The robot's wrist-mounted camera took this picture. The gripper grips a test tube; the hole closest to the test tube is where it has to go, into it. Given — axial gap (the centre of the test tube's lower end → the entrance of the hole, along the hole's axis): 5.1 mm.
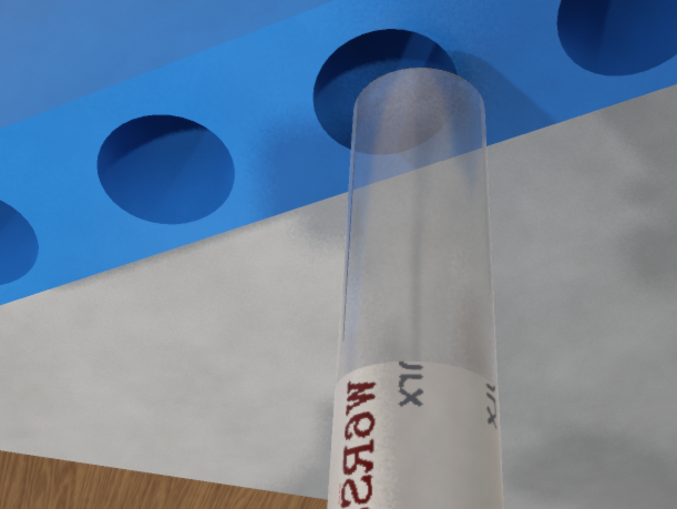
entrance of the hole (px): [385, 95]
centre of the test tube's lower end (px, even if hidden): [418, 110]
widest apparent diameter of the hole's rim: 147 px
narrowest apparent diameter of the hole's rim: 123 px
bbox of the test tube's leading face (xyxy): [360, 69, 477, 147]
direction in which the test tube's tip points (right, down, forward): [0.09, -0.84, 0.54]
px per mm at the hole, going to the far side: 4.1
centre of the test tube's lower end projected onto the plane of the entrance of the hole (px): [415, 97]
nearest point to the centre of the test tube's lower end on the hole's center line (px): [388, 108]
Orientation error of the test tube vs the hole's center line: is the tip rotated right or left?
right
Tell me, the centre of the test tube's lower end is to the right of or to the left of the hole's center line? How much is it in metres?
right, 0.0059 m
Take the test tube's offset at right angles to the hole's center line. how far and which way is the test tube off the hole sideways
5.9 mm right
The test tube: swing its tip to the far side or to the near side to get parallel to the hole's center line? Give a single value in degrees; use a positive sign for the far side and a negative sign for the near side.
13
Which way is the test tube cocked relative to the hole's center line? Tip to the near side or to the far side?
near side
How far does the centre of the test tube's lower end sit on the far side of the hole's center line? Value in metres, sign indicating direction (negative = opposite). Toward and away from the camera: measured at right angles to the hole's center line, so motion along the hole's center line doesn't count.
0.0022
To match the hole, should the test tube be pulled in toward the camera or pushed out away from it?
Pulled in
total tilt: 17°
